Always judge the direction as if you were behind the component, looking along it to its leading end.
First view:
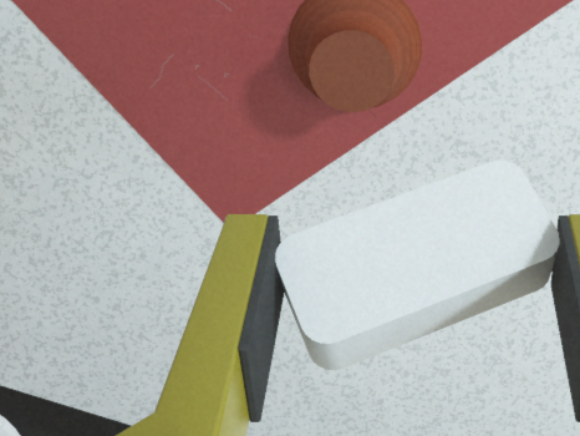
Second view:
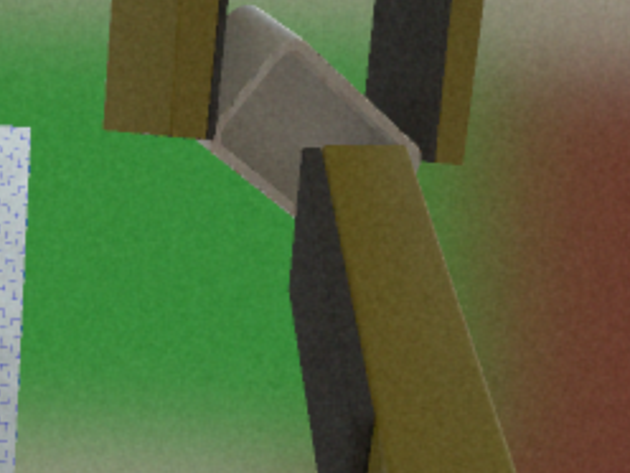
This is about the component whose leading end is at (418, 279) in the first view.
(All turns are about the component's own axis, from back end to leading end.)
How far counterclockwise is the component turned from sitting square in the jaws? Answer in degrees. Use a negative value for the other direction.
23

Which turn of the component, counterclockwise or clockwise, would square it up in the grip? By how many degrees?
clockwise, 23°
